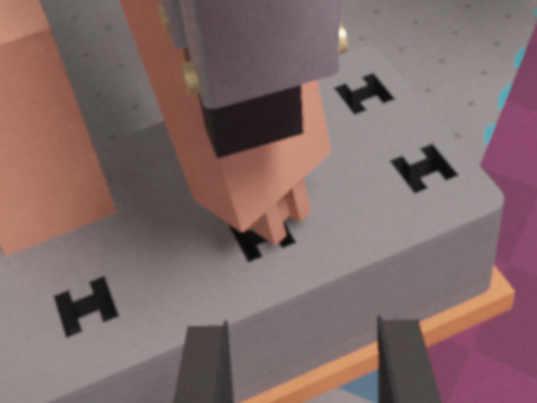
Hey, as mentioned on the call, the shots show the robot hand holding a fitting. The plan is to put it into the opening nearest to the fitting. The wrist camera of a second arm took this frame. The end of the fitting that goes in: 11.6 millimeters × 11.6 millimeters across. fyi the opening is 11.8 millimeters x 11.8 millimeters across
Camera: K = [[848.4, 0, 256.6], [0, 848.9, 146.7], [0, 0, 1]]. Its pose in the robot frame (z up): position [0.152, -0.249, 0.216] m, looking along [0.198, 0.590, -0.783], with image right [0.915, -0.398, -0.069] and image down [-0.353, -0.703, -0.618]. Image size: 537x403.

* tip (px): (274, 217)
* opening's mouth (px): (262, 234)
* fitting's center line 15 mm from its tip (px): (262, 171)
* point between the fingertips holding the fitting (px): (228, 73)
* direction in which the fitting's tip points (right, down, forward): [0.20, 0.70, 0.69]
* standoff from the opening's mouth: 3.9 mm
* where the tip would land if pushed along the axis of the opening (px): (276, 228)
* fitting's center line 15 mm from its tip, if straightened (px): (268, 172)

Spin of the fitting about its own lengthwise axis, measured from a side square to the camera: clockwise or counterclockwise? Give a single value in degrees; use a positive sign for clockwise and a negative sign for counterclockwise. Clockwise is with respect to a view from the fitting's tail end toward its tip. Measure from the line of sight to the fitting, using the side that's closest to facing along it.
-34

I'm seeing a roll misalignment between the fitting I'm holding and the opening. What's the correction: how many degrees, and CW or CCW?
22° CW

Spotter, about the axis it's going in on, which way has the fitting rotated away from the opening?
Counterclockwise

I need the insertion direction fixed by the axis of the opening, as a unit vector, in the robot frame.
[0.00, -0.11, -0.99]

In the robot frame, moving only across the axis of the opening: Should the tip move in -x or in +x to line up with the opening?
-x

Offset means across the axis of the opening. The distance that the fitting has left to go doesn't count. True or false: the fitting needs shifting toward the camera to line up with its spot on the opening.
True

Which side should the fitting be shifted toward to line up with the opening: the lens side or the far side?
the lens side

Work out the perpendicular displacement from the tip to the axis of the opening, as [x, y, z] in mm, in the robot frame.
[-3.6, 0.1, 0.0]

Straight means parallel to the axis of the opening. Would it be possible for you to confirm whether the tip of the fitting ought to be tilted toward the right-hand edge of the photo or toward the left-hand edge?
It ought to be tilted toward the left-hand edge.

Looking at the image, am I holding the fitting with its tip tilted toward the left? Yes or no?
No

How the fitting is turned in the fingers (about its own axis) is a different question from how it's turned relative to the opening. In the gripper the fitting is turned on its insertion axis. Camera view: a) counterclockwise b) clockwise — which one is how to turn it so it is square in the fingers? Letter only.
b

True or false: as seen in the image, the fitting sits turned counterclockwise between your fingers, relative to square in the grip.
True

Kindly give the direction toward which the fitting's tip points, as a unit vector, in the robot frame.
[0.07, -0.16, -0.98]

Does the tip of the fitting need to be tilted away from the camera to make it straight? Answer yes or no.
yes

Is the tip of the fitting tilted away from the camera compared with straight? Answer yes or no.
no

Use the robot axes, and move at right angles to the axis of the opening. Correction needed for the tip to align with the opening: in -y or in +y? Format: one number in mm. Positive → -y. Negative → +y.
-0.1
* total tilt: 5°
